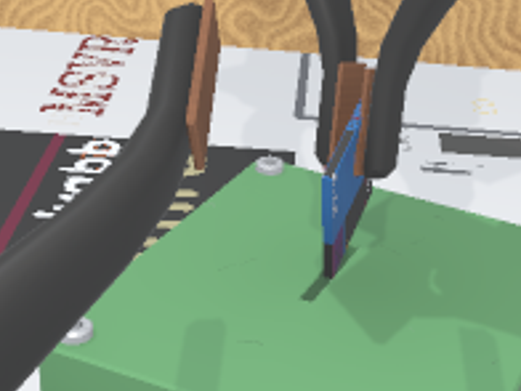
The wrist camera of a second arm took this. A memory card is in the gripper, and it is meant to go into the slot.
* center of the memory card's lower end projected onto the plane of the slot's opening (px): (345, 261)
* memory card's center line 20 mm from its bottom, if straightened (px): (355, 148)

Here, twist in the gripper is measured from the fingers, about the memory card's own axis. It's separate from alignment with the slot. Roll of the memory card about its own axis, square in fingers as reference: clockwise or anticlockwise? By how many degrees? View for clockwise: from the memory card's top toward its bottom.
15° anticlockwise

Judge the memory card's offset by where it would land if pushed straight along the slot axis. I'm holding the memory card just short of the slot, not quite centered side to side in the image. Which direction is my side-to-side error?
Rightward.

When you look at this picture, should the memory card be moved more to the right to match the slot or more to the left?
left
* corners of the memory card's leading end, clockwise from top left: (362, 191), (371, 194), (332, 280), (322, 277)
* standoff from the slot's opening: 7 mm

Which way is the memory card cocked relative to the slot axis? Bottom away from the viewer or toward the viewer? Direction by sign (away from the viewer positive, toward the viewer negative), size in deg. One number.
23

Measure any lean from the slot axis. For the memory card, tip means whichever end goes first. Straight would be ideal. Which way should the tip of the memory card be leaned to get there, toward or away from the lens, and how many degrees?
Toward the lens, 23°
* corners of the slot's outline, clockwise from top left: (347, 243), (359, 246), (311, 301), (298, 297)

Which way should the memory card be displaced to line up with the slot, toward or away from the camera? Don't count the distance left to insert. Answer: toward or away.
toward

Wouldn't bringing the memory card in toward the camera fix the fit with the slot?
Yes
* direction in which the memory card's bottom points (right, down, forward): [-0.07, 0.61, 0.79]

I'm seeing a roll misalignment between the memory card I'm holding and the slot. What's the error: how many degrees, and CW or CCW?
4° CCW

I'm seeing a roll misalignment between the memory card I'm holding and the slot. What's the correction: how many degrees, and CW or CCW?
4° CW
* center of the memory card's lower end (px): (348, 234)
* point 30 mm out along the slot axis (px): (340, 141)
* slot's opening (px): (330, 271)
